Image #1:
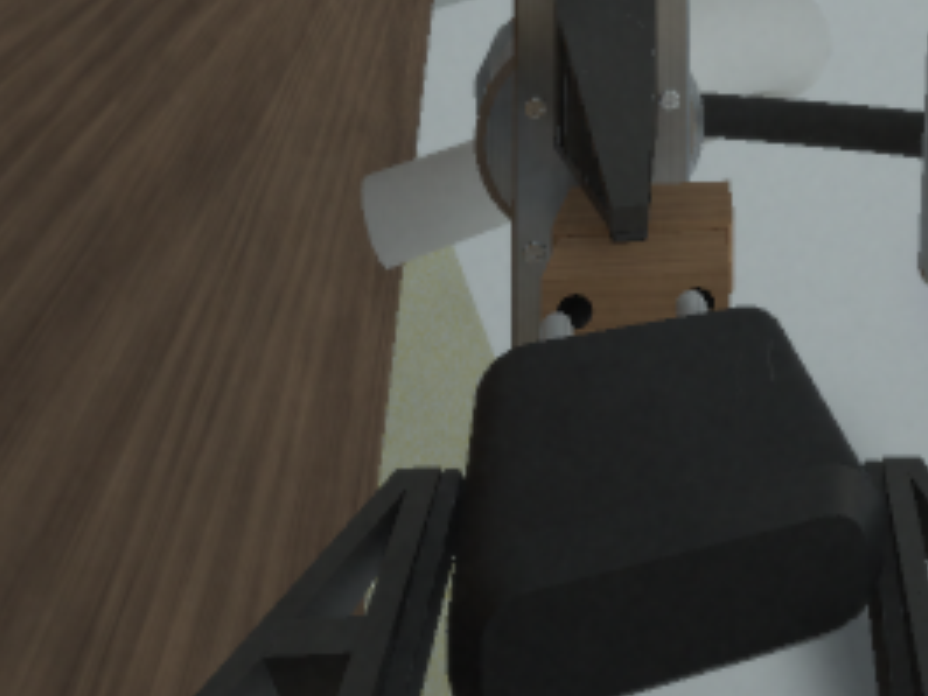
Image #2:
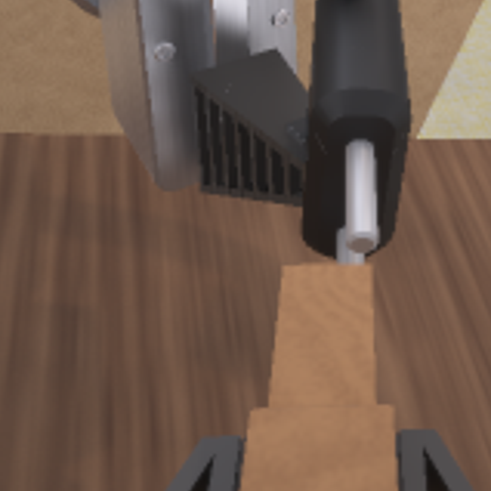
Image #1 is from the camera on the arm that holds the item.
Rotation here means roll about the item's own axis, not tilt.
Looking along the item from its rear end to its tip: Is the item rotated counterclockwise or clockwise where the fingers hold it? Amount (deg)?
5° counterclockwise

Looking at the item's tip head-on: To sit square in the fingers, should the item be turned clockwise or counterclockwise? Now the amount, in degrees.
5° counterclockwise
